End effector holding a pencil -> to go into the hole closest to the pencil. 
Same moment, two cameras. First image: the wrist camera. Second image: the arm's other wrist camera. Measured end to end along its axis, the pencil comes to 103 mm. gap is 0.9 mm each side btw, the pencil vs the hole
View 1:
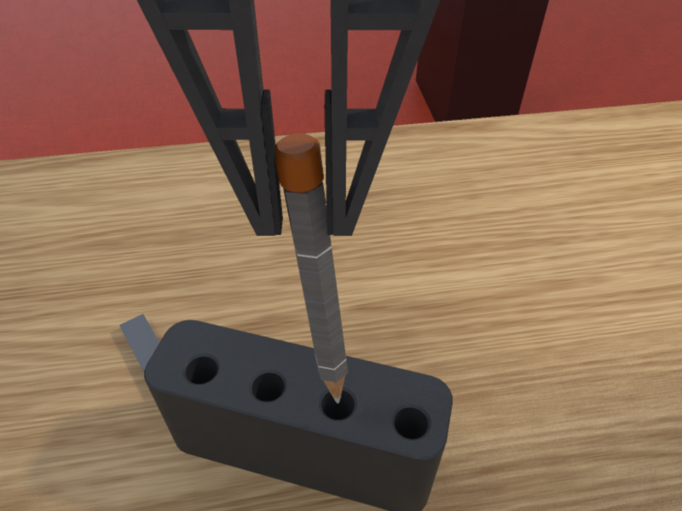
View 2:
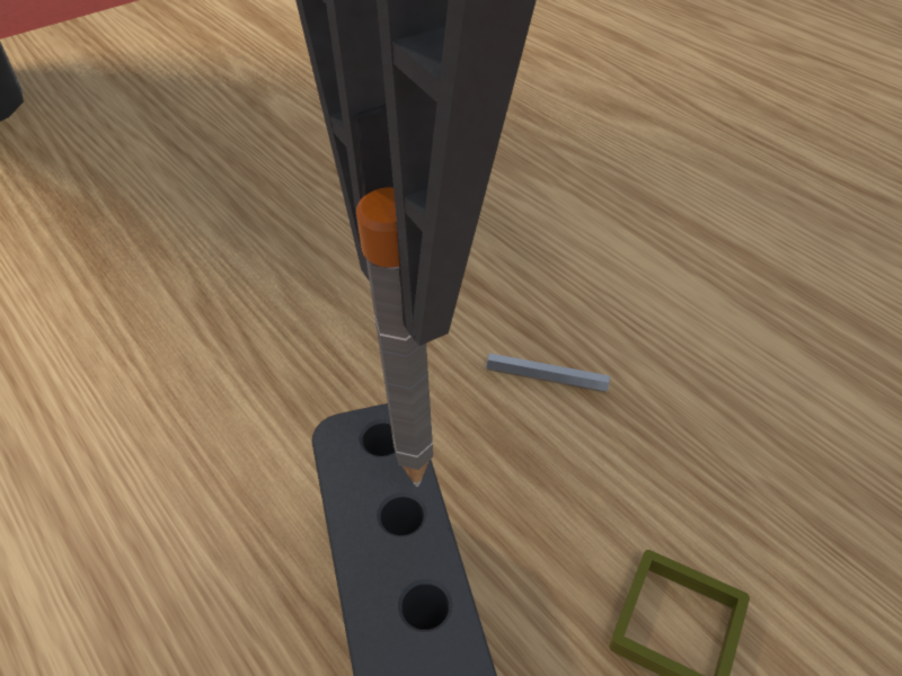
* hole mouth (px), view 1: (337, 403)
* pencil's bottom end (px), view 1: (337, 401)
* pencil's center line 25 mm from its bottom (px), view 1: (330, 357)
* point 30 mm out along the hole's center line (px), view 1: (337, 357)
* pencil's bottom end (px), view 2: (417, 484)
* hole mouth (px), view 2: (401, 514)
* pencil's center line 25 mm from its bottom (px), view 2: (412, 439)
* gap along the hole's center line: 10.9 mm
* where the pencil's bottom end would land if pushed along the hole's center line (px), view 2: (418, 505)
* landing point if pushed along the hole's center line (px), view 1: (337, 416)
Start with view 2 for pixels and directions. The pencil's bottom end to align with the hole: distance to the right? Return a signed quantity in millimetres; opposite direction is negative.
-4.8
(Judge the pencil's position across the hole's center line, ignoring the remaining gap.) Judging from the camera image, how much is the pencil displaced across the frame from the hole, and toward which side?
4.8 mm toward the right
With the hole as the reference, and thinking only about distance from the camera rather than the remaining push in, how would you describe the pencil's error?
Further from the camera than the target
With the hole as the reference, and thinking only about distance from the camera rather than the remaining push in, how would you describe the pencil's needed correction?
Closer to the camera
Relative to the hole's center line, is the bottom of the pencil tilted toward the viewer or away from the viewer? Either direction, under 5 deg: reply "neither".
away
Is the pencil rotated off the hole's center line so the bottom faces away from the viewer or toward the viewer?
away
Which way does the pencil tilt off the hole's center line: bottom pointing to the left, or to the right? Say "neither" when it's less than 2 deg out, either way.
neither
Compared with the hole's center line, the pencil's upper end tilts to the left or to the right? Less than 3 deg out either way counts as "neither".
neither
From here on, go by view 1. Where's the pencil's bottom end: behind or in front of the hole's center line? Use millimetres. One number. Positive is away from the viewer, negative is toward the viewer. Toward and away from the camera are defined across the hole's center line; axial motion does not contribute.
-5.3
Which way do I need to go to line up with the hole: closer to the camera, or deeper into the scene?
Deeper into the scene.
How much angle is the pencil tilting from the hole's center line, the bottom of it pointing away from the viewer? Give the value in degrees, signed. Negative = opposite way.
-4
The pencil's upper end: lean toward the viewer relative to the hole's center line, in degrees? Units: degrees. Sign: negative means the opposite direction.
-4
